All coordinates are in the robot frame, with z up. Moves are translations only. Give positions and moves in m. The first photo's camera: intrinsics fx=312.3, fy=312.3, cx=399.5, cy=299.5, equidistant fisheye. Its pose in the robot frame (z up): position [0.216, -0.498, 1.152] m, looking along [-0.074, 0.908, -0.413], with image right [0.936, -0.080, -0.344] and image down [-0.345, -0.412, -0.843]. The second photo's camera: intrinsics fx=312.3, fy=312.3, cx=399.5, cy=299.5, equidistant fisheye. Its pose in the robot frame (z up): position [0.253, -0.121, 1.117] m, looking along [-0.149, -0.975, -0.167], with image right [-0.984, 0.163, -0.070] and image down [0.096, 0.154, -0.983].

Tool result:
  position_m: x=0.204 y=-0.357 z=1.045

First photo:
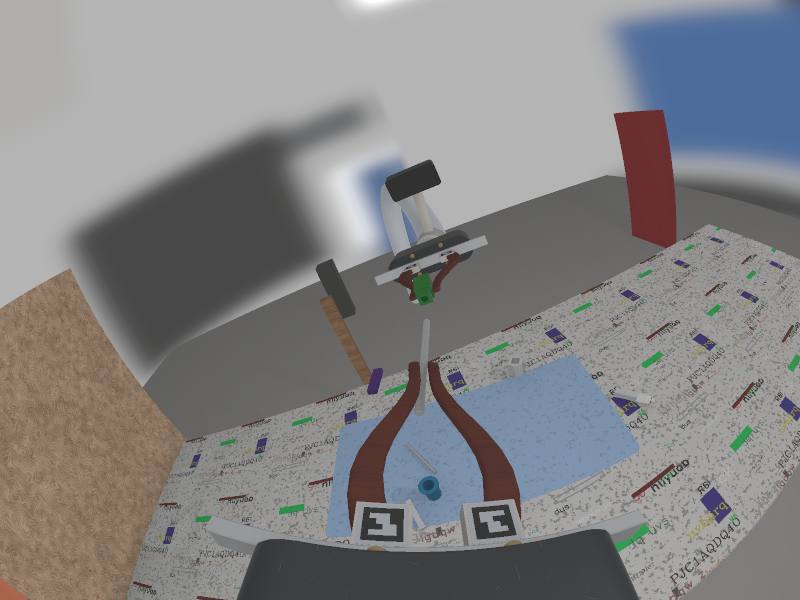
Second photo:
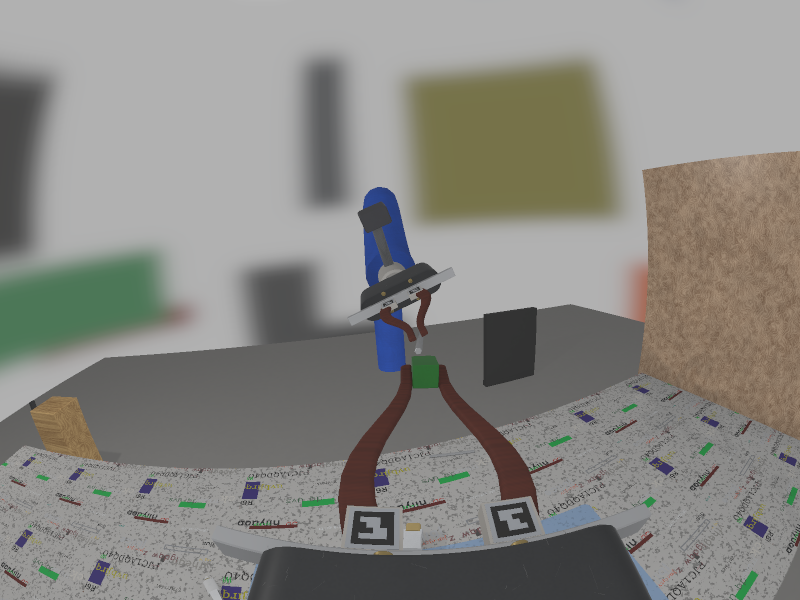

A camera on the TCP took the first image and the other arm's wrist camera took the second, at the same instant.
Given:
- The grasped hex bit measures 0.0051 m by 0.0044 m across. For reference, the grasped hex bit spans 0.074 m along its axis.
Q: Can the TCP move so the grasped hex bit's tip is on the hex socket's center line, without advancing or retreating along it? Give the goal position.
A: x=0.203 y=-0.357 z=1.044
